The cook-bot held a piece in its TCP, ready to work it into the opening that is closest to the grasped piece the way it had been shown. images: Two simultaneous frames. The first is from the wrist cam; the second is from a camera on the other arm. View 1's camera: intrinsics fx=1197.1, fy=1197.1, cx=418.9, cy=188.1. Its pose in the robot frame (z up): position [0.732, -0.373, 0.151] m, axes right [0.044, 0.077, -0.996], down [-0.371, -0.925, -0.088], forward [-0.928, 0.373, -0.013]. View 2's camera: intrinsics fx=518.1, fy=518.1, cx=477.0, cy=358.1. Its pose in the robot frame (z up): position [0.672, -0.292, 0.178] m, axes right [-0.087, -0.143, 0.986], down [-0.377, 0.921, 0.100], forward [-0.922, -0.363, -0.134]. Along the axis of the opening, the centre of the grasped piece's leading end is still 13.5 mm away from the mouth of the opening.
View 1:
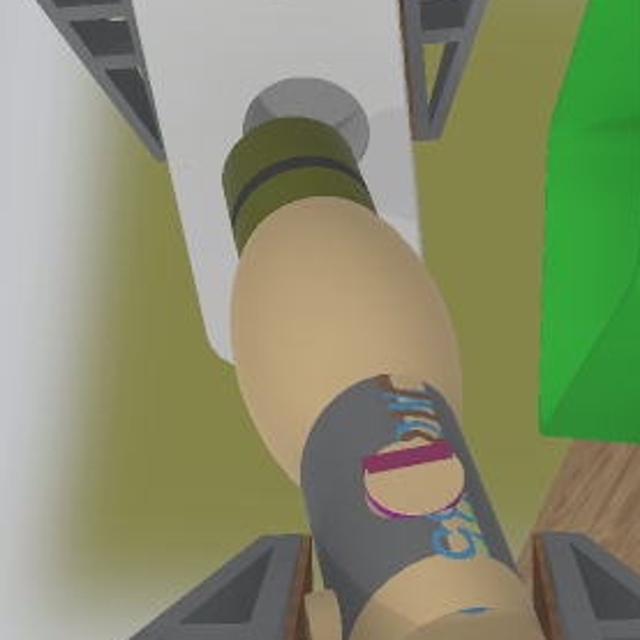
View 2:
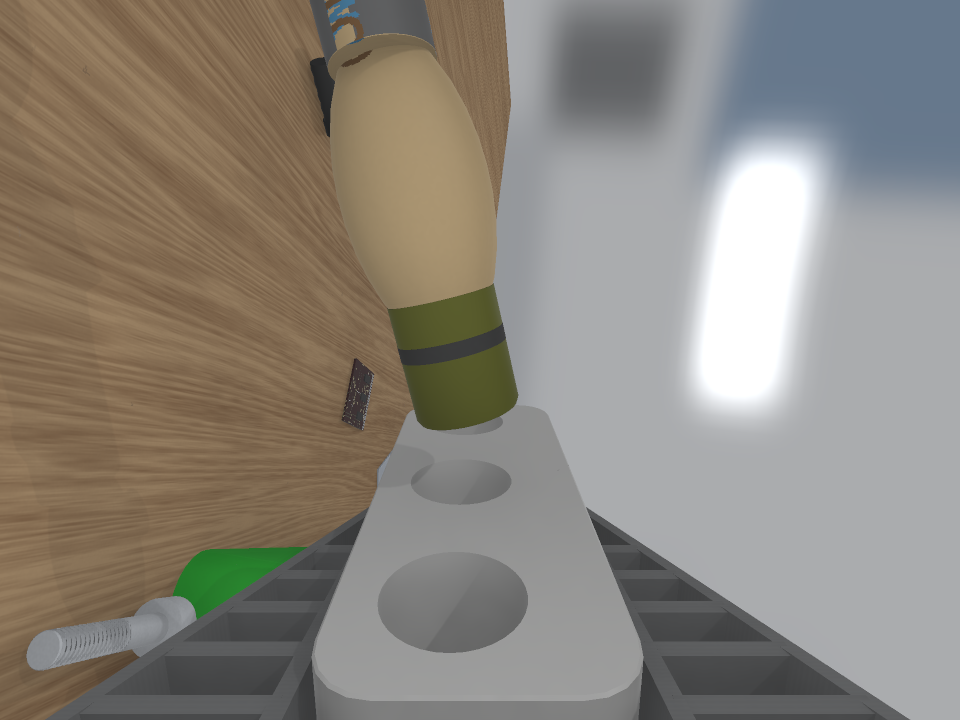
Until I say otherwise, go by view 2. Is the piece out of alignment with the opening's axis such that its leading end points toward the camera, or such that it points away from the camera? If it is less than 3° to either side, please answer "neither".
neither
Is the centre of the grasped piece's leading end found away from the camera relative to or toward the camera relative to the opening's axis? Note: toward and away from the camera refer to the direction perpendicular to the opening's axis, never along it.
Toward
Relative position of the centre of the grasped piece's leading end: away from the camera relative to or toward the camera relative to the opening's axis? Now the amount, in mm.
Toward, 2.3 mm
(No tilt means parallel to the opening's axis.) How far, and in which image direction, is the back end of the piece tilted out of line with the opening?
13° to the left
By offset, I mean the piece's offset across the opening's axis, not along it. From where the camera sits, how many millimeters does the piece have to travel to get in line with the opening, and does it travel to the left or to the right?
1.3 mm, to the left
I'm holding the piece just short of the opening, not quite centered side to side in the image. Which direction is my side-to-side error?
Rightward.
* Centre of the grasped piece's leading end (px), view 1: [288, 172]
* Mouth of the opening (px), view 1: [306, 132]
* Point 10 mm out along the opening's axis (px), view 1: [302, 171]
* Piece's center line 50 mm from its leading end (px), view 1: [375, 445]
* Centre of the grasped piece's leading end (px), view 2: [468, 410]
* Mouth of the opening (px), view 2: [461, 479]
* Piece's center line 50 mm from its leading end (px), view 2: [389, 85]
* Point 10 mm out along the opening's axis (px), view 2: [460, 425]
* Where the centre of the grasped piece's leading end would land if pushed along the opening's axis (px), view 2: [468, 486]
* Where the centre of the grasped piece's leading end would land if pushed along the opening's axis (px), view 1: [294, 119]
